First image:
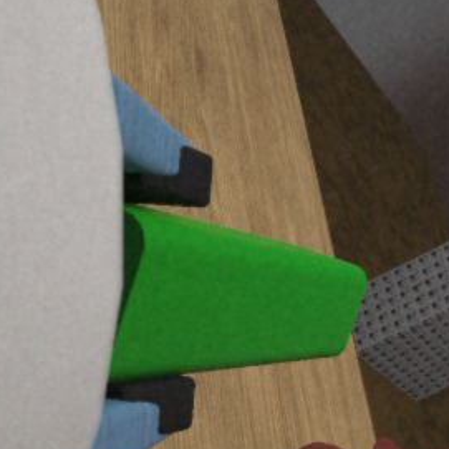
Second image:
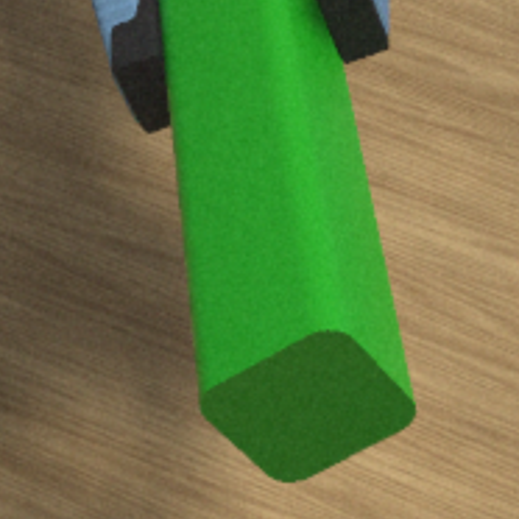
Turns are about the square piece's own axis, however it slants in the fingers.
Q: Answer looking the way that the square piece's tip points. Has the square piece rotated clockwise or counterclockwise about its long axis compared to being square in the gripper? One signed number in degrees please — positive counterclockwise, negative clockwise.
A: -14.2
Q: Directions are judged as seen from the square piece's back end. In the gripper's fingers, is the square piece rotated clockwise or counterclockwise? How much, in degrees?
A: clockwise, 14.2 degrees
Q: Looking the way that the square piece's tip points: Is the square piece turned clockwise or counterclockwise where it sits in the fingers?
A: clockwise
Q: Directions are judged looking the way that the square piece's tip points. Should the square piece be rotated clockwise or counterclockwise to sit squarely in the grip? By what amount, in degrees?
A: counterclockwise, 14.2 degrees
